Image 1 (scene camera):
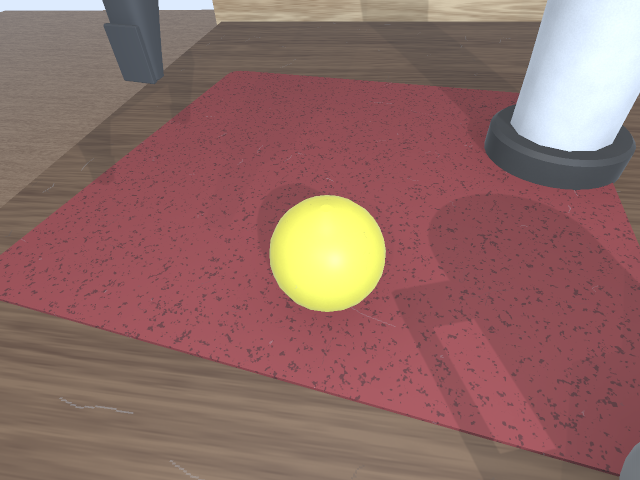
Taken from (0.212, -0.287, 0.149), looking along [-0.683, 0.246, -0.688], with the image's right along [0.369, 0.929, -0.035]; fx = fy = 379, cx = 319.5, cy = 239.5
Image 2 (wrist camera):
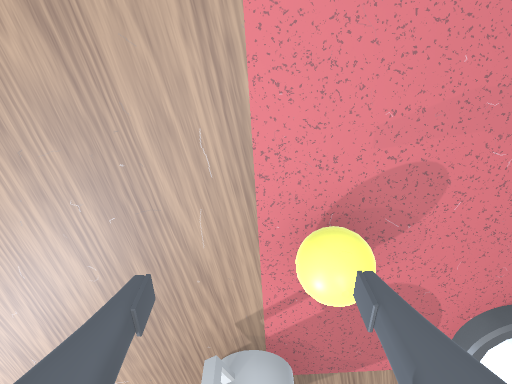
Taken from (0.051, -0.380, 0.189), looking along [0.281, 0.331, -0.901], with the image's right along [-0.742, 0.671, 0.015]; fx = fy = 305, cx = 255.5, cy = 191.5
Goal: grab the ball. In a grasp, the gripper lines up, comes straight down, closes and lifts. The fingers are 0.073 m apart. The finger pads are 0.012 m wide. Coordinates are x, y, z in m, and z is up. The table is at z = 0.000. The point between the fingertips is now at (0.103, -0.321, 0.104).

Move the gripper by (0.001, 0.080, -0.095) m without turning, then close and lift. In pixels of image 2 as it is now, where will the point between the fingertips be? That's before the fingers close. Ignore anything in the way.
(325, 255)

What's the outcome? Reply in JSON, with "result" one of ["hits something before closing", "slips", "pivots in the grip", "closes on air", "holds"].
{"result": "holds"}
